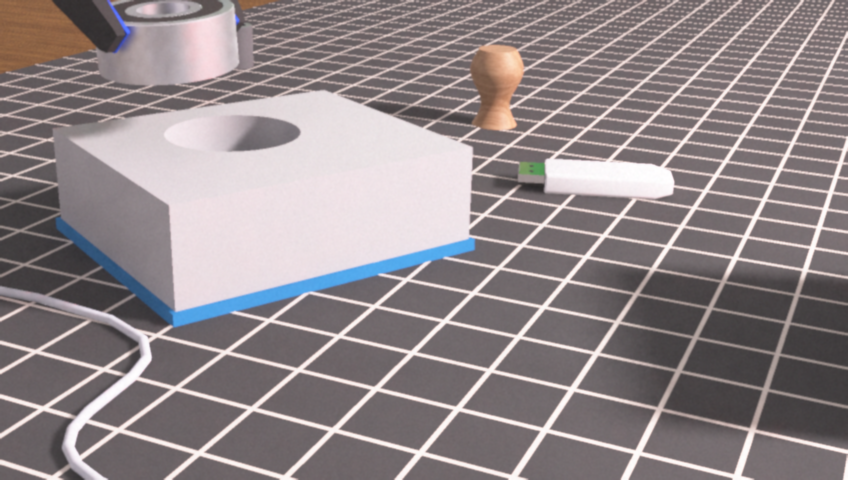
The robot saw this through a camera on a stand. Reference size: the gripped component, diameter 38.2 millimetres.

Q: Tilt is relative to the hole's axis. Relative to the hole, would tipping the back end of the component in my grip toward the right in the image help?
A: Yes

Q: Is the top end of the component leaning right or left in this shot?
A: Left.

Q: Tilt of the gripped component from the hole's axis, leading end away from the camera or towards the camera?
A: away
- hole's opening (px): (233, 132)
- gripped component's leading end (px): (169, 65)
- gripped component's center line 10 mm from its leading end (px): (165, 30)
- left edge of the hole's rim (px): (164, 134)
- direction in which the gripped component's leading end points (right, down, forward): [0.02, 0.91, 0.41]
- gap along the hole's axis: 19 mm
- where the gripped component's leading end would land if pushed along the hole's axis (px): (173, 131)
